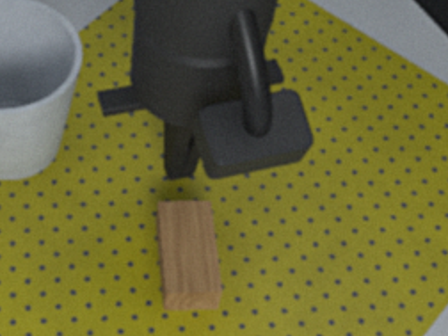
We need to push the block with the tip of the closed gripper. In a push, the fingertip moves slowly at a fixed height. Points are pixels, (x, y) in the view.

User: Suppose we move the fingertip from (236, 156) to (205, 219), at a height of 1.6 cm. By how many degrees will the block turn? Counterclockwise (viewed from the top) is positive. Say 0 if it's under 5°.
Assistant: 0
